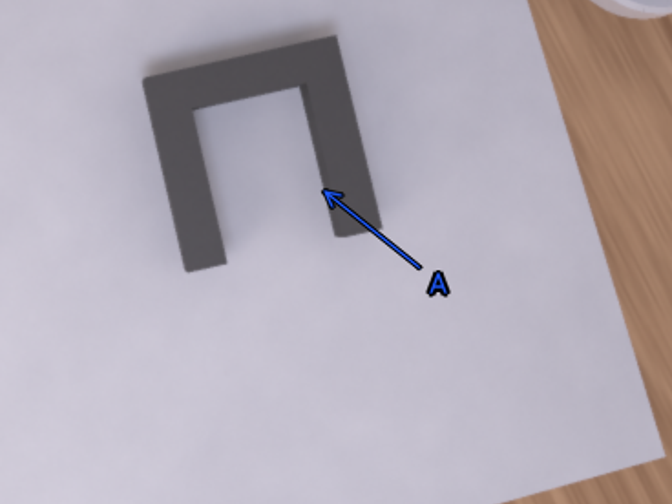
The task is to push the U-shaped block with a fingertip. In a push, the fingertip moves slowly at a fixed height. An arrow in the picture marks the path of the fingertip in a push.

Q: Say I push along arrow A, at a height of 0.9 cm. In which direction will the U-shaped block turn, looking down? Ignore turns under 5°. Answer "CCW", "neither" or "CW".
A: neither
